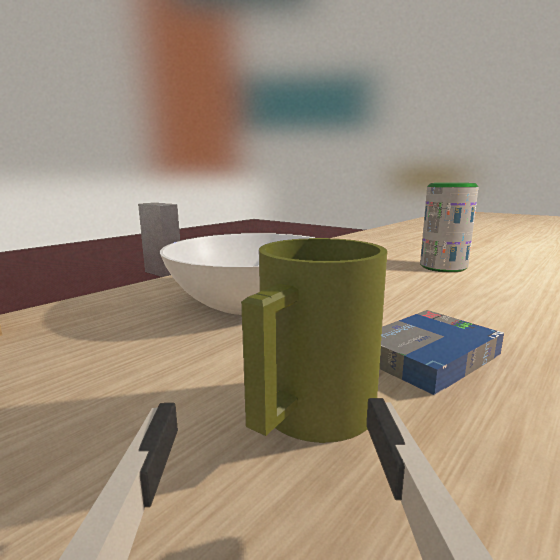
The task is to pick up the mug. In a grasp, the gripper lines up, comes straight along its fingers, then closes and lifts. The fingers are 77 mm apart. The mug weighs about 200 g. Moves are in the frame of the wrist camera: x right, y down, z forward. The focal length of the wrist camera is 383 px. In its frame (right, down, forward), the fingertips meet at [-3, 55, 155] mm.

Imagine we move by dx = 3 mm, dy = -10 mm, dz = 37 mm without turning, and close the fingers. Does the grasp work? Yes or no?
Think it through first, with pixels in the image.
Open fingertips: [201, 370] and [355, 367]
Their height above the table: 43 mm
Way in: clear.
The fingers overlap it by 21 mm from their tips.
Width at the pads: 14 mm
Once gripped, the pads press on it head-on.
Weight: about 200 g
Center of mass: [314, 344]
The pads can hold that.
Answer: Yes
